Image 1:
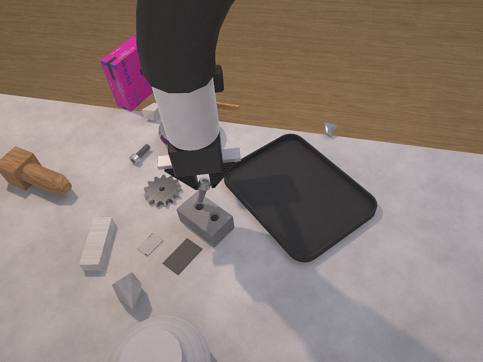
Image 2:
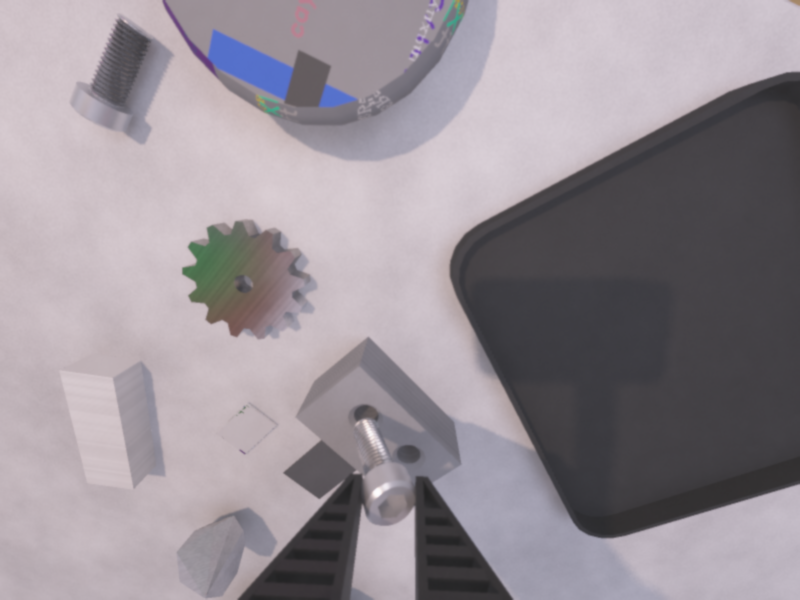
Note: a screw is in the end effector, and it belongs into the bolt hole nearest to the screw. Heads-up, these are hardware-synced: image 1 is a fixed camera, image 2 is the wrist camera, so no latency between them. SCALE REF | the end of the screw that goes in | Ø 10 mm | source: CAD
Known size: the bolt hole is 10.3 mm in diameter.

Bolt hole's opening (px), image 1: (199, 205)
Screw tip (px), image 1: (199, 200)
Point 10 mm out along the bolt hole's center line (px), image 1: (198, 201)
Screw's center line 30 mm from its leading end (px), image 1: (204, 184)
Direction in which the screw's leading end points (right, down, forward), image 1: [-0.29, 0.68, 0.68]
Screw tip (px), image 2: (365, 428)
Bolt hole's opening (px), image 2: (365, 418)
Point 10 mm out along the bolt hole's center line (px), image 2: (361, 436)
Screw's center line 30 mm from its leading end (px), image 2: (387, 492)
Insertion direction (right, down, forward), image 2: [0.04, -0.33, 0.94]
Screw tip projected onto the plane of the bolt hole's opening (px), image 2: (368, 413)
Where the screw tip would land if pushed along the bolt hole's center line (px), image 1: (200, 204)

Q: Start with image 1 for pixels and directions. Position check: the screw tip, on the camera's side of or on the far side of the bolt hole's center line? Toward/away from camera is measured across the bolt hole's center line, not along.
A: Far side

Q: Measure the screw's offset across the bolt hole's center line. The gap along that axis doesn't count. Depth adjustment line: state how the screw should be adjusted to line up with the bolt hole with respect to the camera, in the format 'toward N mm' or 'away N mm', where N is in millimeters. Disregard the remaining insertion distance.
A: toward 2.2 mm

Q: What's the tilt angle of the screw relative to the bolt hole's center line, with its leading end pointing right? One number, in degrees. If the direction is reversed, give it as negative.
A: -21

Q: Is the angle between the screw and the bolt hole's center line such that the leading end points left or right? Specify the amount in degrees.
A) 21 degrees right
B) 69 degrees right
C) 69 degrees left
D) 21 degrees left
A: D
